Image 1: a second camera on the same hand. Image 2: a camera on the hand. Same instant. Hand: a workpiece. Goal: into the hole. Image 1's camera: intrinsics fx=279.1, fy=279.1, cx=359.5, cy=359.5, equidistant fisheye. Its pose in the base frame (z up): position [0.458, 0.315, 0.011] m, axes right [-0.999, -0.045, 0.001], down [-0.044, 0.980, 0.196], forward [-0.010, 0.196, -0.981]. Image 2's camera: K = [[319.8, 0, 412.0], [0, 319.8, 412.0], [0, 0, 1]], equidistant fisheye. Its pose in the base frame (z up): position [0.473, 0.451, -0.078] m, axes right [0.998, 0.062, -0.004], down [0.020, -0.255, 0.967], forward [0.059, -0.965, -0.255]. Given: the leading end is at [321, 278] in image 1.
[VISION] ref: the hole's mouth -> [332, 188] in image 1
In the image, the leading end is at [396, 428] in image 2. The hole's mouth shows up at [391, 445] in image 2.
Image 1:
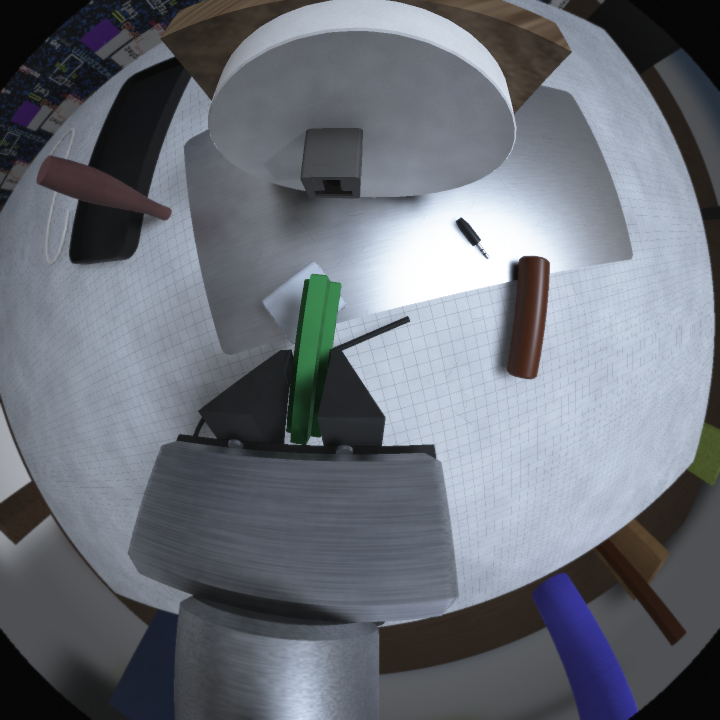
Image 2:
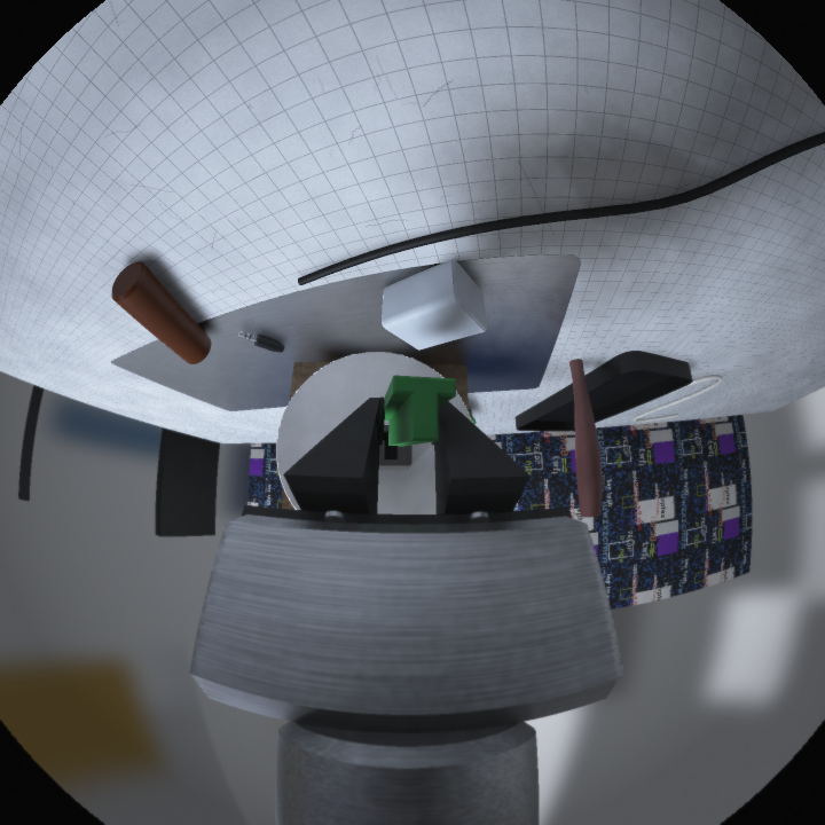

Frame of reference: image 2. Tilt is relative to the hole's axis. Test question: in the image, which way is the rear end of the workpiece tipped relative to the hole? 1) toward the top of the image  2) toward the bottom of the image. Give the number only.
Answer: 2

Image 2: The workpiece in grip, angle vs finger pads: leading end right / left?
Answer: Left

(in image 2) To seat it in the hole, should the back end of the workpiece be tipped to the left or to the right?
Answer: left

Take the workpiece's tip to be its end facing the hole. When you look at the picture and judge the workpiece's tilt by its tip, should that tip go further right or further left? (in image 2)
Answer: The tip should go further right.

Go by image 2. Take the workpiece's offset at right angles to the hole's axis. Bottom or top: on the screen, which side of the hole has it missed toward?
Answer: top

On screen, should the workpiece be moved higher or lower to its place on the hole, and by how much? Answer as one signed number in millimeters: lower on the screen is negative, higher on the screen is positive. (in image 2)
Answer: -1.6 mm

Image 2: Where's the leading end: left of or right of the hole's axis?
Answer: Right

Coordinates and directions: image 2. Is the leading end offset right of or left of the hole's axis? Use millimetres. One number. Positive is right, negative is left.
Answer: 2.4
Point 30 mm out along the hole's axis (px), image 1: [328, 252]
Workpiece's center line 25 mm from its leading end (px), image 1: [313, 335]
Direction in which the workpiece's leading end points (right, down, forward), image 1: [0.14, -0.99, -0.06]
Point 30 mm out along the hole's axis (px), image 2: [391, 436]
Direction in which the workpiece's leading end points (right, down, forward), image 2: [-0.15, 0.12, 0.98]
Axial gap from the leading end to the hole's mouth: 41.3 mm
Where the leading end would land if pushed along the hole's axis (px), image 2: [395, 442]
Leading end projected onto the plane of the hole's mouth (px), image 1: [327, 189]

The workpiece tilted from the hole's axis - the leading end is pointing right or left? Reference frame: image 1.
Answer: Right

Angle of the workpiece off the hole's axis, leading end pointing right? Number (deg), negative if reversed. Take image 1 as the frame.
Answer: 6
